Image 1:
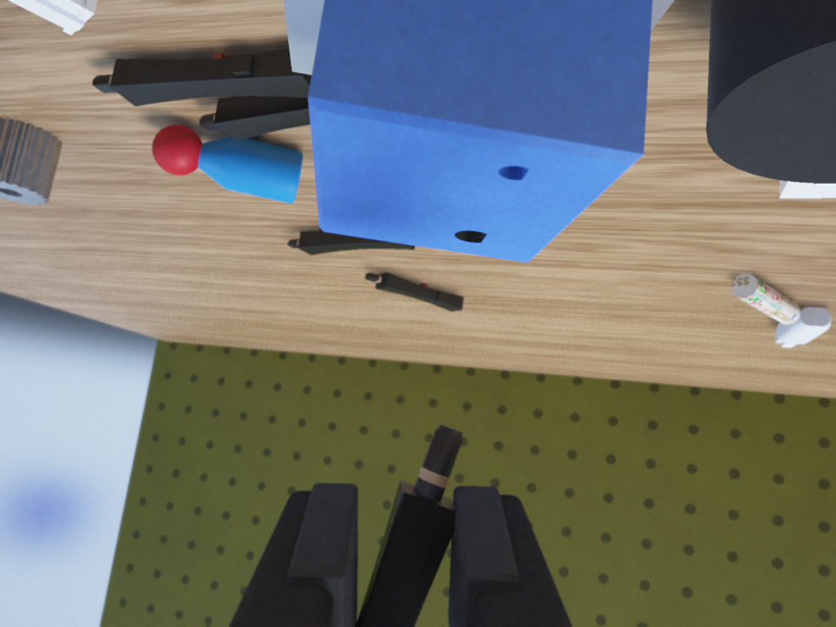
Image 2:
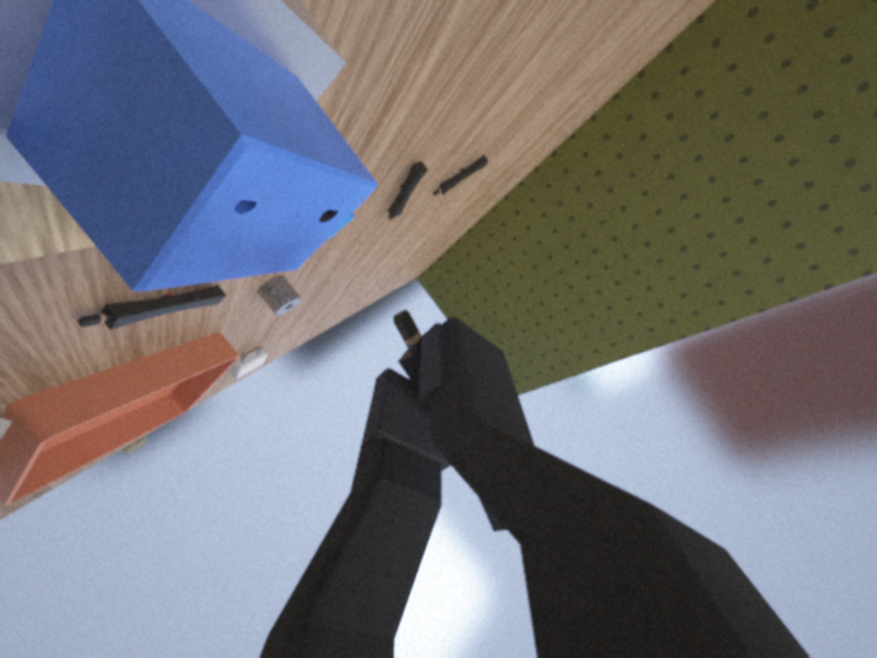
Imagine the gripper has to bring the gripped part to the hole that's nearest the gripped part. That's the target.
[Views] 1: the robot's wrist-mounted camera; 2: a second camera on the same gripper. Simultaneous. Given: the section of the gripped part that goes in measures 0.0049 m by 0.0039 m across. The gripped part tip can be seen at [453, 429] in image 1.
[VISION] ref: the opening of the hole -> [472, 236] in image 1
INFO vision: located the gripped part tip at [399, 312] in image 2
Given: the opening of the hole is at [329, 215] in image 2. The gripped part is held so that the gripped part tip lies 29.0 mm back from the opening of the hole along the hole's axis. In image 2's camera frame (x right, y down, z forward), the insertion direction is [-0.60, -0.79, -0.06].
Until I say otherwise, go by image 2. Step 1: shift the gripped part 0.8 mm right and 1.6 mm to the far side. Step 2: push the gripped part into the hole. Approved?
No. Swing the gripped part's rear end 9 degrees right and 11 degrees to the near side, pivoting on its tip. Roll it 2 degrees clockwise, as seen from its rear end. Then make that move, and push it straight in.
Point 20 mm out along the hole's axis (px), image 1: [458, 367]
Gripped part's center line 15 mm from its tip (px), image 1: [416, 532]
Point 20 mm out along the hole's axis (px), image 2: [380, 281]
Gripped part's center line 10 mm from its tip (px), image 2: [418, 348]
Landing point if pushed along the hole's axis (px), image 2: [324, 214]
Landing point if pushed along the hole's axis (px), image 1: [475, 233]
